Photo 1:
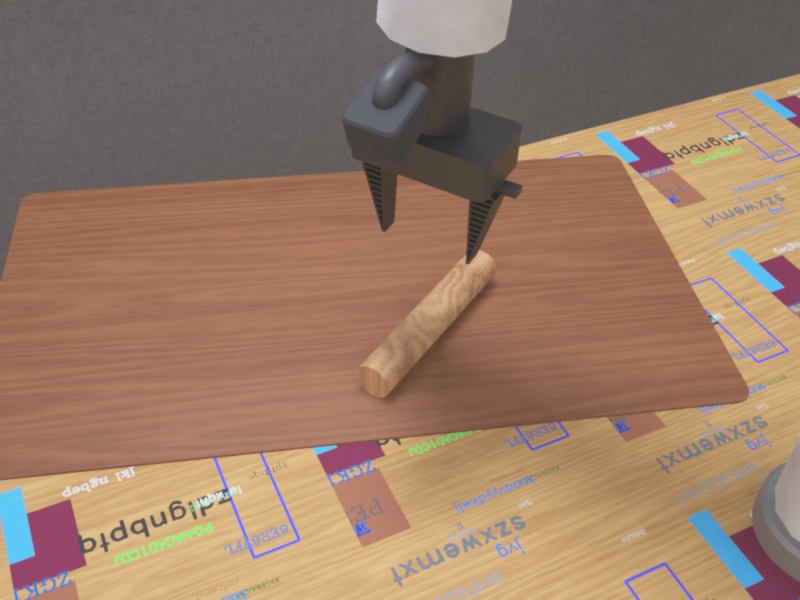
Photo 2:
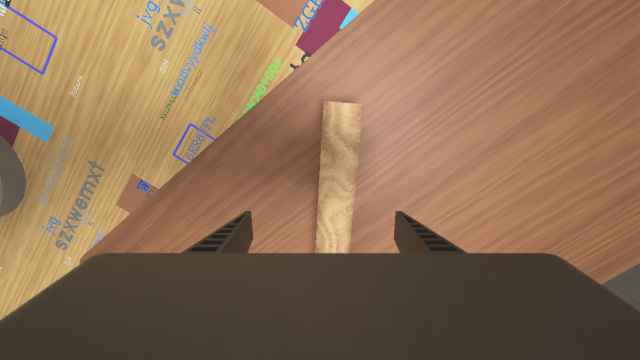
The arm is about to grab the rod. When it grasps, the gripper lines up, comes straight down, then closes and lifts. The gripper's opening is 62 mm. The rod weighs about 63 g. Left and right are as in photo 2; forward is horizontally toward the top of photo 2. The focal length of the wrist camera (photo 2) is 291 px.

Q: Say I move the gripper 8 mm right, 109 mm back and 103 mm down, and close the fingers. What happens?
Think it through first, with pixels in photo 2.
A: Open fingertips: (296, 288) and (367, 288)
Their height above the table: 16 mm
Way in: clear.
The fingers overlap it by 13 mm from their tips.
Width at the pads: 28 mm
Once gripped, the pads press on it about 5° from head-on.
Weight: about 63 g
Center of mass: (335, 203), 78 mm horizontally from the middle of where it's gripped
The pads can hold that.
Answer: It's held firmly, and lifts cleanly.

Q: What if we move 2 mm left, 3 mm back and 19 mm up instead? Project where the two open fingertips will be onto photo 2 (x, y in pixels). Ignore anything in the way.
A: (237, 253) and (401, 253)

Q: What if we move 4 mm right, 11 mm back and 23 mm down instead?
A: (270, 226) and (389, 226)

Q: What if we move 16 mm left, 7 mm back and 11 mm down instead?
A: (224, 228) and (353, 227)

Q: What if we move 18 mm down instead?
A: (260, 209) and (385, 208)
